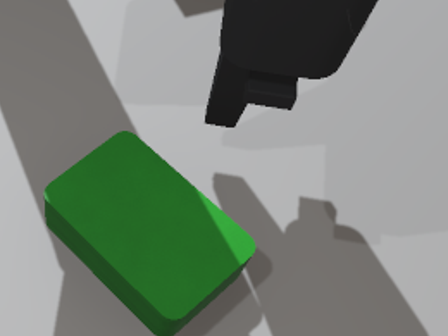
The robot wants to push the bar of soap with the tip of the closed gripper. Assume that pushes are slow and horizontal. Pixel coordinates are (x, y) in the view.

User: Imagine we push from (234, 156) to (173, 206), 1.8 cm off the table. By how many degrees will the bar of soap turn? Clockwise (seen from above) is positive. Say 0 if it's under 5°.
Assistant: 0
